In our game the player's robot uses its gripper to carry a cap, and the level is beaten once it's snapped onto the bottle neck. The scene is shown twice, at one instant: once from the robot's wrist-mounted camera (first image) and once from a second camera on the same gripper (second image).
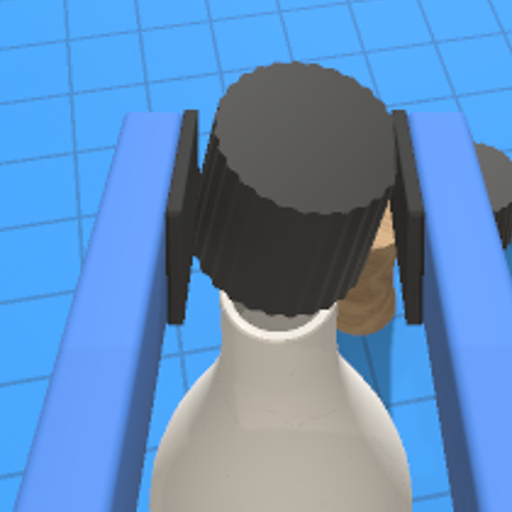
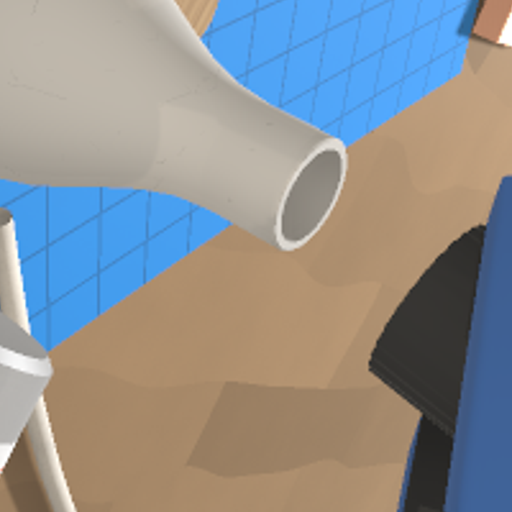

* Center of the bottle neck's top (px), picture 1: (278, 287)
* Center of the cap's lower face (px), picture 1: (278, 235)
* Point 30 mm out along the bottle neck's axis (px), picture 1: (276, 114)
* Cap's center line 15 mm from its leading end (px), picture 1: (307, 141)
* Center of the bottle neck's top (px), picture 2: (312, 196)
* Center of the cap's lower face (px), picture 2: (428, 298)
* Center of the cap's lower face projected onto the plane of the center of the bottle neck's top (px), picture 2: (273, 214)
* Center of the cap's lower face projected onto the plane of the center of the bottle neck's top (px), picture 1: (279, 346)
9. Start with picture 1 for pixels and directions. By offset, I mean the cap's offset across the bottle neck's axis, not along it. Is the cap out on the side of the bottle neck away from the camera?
No
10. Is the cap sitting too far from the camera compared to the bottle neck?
No
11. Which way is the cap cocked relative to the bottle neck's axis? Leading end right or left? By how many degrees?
Left, 11.4 degrees
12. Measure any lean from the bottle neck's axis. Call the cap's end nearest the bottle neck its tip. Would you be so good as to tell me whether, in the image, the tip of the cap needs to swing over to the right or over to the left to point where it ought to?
It needs to swing 11.4° over to the right.
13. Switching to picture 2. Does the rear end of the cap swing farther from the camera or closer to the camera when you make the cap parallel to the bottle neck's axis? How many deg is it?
Closer, 5.6 degrees
